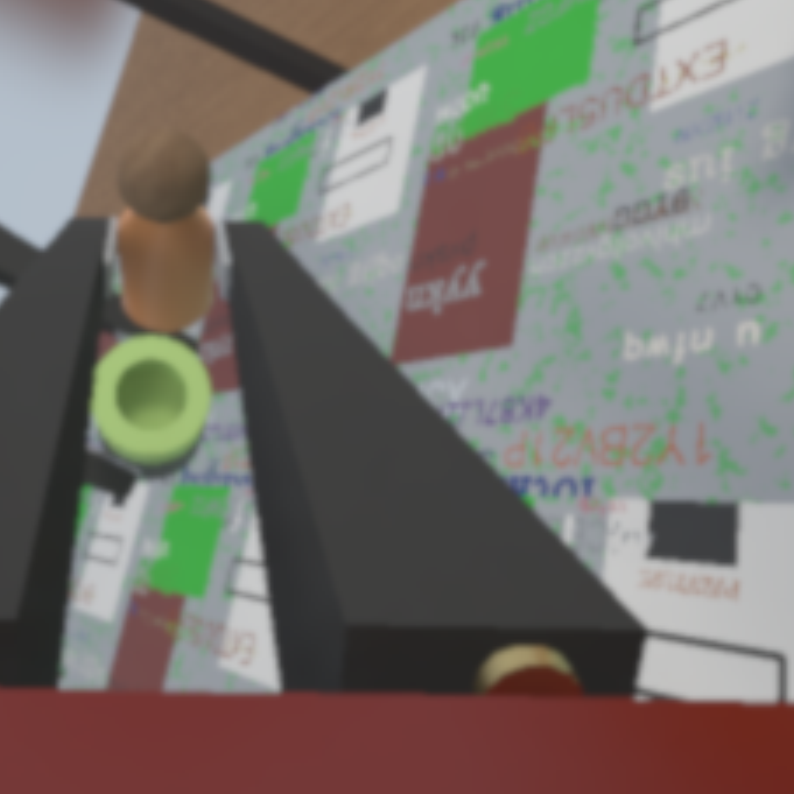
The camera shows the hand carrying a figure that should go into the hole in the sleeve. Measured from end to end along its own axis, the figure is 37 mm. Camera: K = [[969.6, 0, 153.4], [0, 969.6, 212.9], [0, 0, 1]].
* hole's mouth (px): [151, 394]
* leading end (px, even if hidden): [167, 295]
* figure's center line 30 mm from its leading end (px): [164, 177]
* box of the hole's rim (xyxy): [114, 358, 187, 430]
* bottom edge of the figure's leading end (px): [167, 331]
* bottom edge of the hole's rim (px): [150, 430]
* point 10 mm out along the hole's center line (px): [151, 383]
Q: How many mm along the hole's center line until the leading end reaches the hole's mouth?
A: Can't tell exactly when looking along the axis: about 43 to 66 mm. A side view would settle it.
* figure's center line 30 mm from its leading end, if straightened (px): [171, 227]
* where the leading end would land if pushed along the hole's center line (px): [163, 382]
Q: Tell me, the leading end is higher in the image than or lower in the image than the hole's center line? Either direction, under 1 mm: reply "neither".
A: higher
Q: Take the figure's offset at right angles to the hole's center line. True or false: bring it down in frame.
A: True
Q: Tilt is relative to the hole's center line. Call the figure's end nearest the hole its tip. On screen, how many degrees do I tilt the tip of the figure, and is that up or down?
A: 16°, up
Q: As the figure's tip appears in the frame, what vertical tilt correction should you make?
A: Tip tilted up
